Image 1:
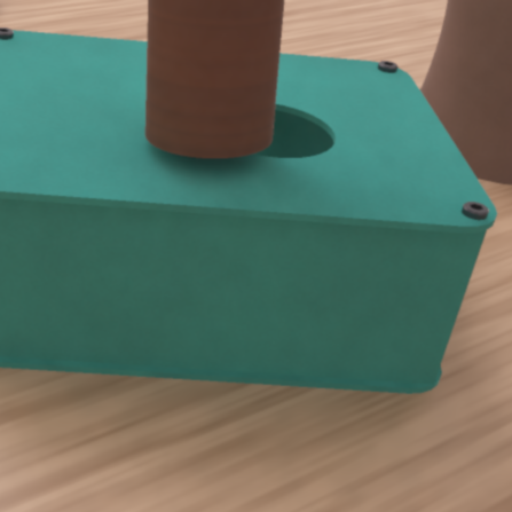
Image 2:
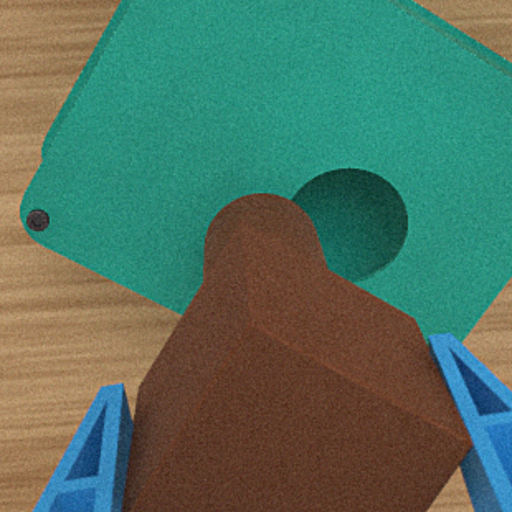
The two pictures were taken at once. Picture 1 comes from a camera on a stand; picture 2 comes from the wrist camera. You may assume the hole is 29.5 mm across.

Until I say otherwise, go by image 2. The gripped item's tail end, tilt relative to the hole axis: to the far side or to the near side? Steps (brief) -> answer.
Tip at [261, 248]
50 mm back along its center line: [273, 329]
If it were straight, that would be at [278, 358]
The difference has a component of 28.6 px to the near side
At about 4.67 px/mm, that's 28.6 / 4.67 = 6.1 mm
Its tail end leans asin(6.1 / 50) = 7° that way, so its tip points to the far side
=> near side
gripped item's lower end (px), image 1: [208, 135]
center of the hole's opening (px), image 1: [269, 128]
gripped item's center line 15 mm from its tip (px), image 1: [212, 63]
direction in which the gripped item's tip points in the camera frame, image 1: [-0.01, 0.86, 0.51]
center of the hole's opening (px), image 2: [345, 227]
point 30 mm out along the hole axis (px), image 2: [364, 284]
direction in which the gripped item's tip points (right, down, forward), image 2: [-0.06, -0.29, 0.96]
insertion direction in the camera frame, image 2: [-0.08, -0.40, 0.91]
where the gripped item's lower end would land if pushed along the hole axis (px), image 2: [260, 243]
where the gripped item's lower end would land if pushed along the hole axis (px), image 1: [206, 148]
